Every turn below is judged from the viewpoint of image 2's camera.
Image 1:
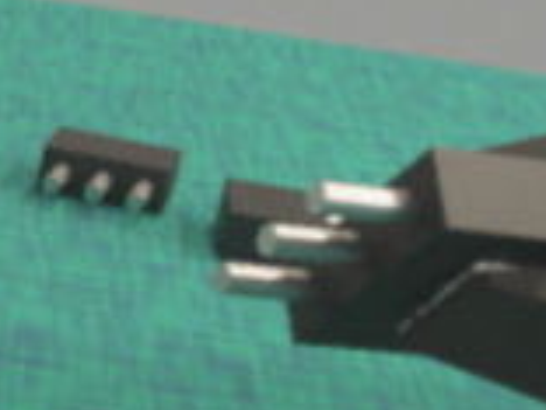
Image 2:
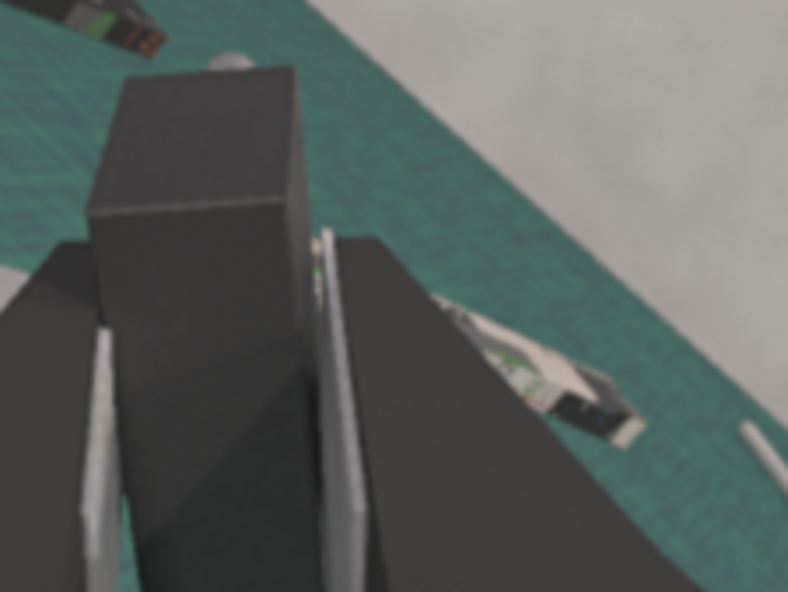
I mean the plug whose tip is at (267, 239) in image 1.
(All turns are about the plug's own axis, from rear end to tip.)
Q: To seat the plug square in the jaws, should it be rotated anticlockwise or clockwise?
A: clockwise
